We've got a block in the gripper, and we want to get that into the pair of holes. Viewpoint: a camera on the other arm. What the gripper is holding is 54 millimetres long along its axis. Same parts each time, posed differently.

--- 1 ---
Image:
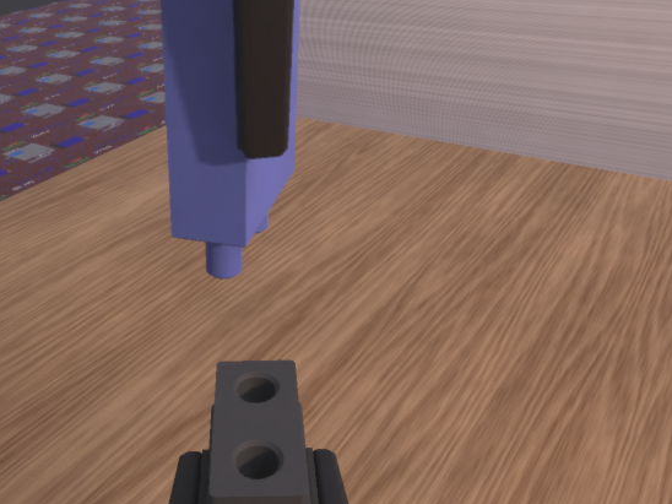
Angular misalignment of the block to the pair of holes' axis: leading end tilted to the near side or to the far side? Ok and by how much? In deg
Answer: 1.7° to the near side
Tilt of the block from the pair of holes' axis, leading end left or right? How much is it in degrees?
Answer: 1.3° left
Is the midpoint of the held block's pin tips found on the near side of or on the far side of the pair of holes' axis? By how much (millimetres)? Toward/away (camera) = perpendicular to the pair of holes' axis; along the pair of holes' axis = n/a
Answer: 19.1 mm to the far side
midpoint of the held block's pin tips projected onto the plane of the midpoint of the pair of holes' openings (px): (241, 353)

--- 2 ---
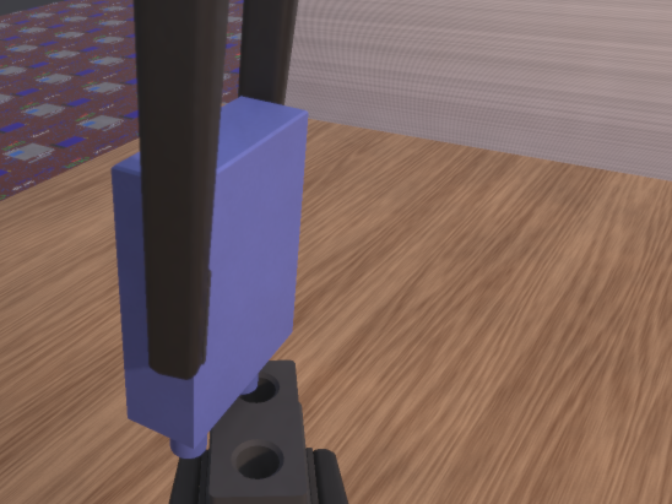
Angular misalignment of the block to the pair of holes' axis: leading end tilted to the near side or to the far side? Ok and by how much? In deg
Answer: 1.1° to the far side
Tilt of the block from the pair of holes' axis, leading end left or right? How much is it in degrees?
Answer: 2.7° left
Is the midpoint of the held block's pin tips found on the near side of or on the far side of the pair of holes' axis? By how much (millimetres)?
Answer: 1.6 mm to the far side
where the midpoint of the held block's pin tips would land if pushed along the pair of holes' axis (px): (216, 416)

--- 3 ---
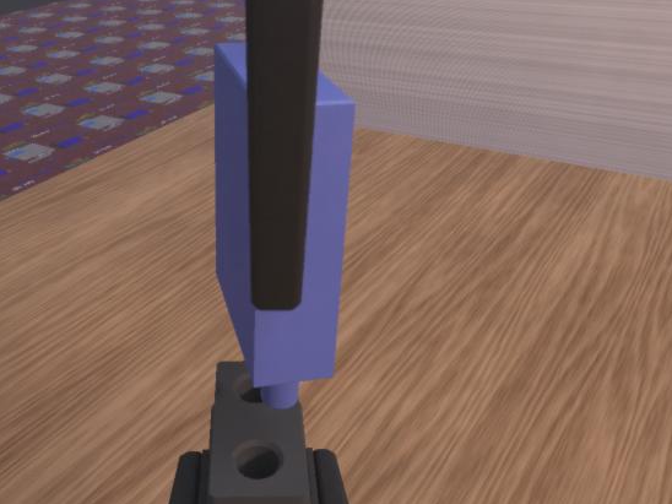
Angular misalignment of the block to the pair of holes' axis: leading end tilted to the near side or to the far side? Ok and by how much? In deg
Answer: 0.9° to the near side
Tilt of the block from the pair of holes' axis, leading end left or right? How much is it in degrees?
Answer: 1.7° left
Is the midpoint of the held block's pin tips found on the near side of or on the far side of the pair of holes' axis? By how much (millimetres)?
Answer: 4.5 mm to the far side
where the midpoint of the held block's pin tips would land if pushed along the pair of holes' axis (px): (267, 403)

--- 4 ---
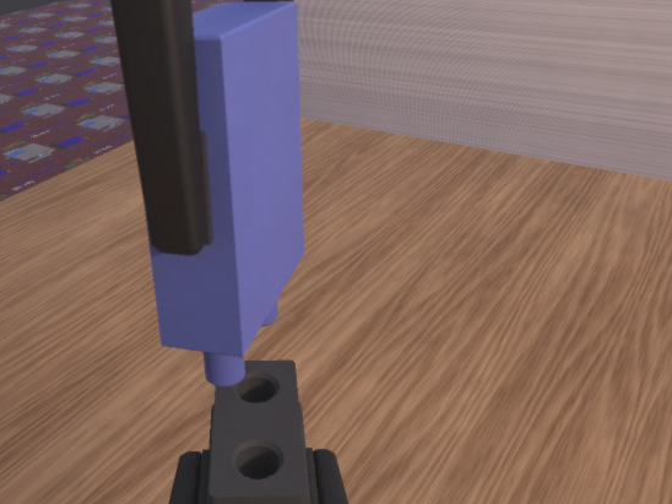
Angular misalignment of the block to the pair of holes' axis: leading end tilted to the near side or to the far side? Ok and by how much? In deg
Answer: 4.7° to the near side
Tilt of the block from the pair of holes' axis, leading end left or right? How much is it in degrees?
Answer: 2.1° right
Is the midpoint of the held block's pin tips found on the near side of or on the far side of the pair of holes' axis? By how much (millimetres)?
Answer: 0.0 mm
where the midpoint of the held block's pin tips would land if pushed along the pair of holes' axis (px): (246, 421)
